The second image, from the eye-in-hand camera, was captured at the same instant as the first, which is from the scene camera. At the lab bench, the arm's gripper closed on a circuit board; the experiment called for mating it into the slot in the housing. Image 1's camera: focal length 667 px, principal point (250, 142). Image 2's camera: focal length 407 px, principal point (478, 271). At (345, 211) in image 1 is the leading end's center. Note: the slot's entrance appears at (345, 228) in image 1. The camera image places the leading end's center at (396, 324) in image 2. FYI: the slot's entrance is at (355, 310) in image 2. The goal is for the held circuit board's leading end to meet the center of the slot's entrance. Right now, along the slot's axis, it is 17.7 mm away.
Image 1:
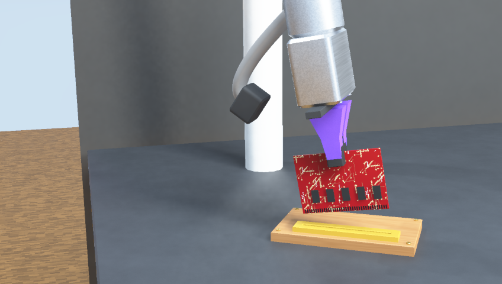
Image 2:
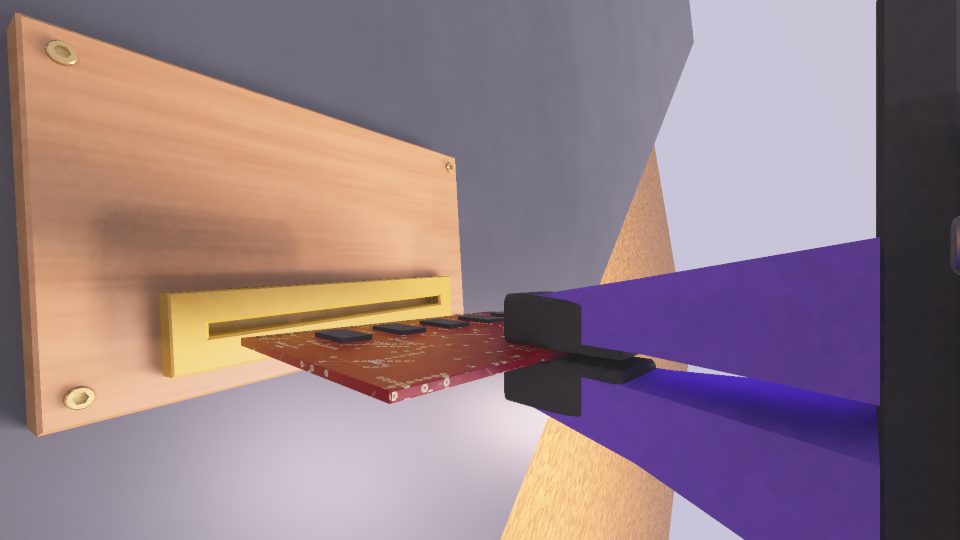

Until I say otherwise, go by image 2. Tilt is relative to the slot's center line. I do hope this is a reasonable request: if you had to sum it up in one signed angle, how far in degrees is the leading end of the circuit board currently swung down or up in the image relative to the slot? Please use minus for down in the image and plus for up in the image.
+4°
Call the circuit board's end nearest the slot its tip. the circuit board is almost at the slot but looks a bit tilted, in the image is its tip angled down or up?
its tip is angled up.
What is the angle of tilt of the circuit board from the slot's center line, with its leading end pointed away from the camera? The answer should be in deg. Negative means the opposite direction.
9
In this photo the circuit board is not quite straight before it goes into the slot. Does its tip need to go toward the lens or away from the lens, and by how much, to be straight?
Toward the lens, 9°
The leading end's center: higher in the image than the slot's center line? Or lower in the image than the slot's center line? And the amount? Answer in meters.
0.0036 m lower
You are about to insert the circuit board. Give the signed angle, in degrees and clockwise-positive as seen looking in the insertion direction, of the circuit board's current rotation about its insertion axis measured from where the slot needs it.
+2°
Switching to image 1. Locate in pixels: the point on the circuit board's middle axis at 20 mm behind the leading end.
(341, 189)
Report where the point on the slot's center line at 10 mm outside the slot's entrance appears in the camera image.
(346, 218)
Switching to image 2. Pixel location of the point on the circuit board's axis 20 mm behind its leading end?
(444, 331)
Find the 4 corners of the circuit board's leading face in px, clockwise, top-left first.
(249, 336), (487, 311), (487, 316), (249, 344)
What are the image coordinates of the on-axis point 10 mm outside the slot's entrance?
(377, 310)
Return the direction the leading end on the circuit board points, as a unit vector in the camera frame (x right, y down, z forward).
[-0.72, 0.00, 0.69]
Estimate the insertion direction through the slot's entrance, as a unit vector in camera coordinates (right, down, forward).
[-0.83, 0.05, 0.56]
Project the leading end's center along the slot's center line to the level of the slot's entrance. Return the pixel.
(355, 322)
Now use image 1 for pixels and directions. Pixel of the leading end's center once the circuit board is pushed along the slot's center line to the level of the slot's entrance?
(344, 229)
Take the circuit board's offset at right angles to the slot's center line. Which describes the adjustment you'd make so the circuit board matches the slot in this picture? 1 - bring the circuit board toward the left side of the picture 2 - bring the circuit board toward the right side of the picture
2
